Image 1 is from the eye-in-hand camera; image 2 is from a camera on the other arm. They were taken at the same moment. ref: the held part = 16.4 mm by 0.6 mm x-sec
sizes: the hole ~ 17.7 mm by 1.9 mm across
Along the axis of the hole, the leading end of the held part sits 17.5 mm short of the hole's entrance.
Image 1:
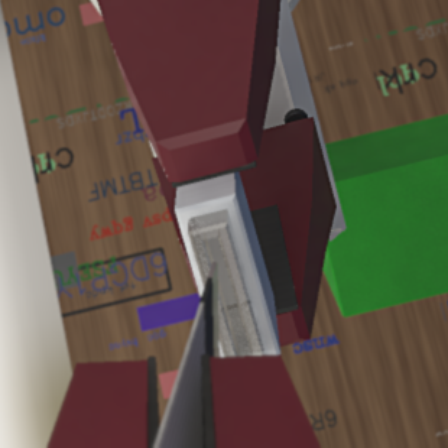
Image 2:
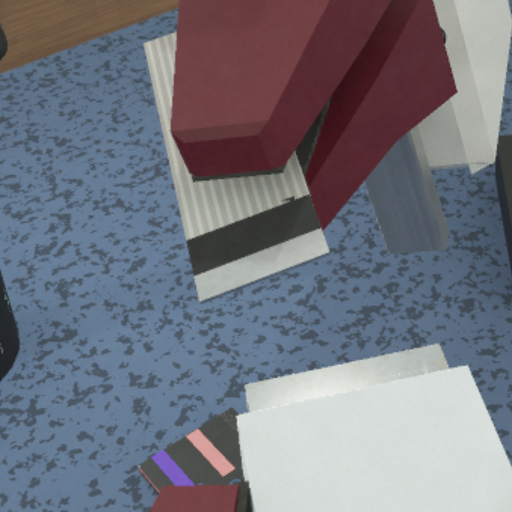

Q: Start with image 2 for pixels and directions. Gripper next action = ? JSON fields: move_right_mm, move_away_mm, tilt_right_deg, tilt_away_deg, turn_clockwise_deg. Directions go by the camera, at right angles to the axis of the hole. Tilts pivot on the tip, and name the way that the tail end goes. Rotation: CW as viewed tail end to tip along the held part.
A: {"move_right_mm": 5.4, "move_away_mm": 1.0, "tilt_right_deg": 1, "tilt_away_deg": 8, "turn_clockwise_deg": -14}
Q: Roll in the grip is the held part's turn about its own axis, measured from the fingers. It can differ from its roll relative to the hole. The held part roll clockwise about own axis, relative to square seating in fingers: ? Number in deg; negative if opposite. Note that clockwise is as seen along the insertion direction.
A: 0
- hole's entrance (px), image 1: [229, 302]
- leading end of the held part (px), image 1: [216, 329]
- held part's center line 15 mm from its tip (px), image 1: [196, 401]
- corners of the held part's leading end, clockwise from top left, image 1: [212, 262], [217, 263], [220, 394], [215, 394]
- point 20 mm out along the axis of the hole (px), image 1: [231, 383]
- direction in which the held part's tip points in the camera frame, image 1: [0.16, -0.19, 0.97]
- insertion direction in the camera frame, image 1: [0.03, -0.19, 0.98]
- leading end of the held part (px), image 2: [265, 278]
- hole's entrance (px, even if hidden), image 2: [343, 378]
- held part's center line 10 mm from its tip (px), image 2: [248, 218]
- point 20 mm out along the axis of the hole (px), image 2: [306, 257]
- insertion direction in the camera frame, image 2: [0.28, 0.53, -0.80]
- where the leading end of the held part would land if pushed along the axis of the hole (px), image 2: [293, 387]
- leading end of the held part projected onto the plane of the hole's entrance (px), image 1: [216, 264]
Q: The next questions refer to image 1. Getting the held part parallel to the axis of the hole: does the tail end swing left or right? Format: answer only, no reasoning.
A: right
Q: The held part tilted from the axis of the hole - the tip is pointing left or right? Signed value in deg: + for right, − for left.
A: 8
